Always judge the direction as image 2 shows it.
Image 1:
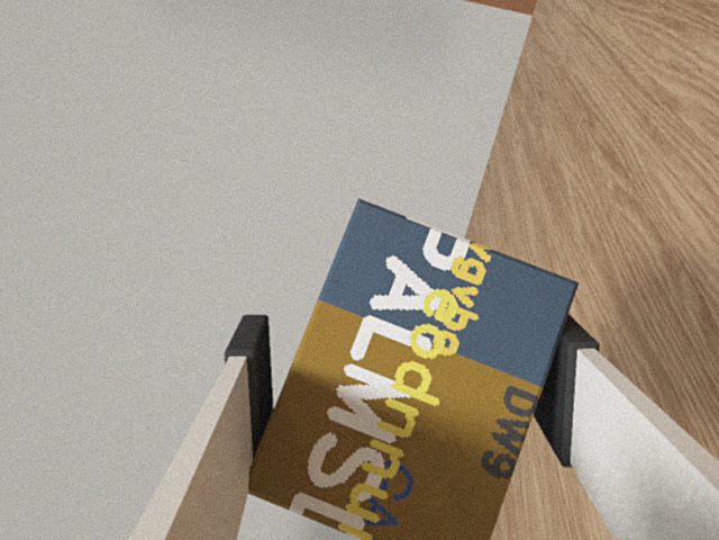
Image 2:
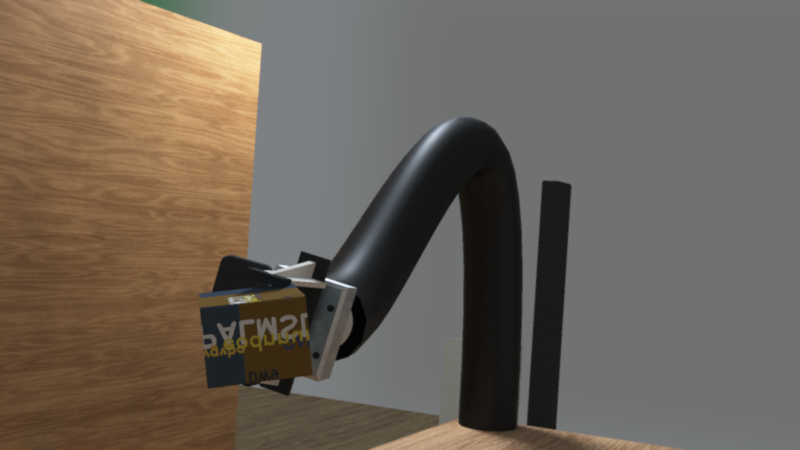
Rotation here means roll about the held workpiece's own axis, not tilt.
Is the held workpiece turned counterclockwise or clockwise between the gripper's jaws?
Counterclockwise

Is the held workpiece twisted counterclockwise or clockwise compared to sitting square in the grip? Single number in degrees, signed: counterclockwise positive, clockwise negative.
23
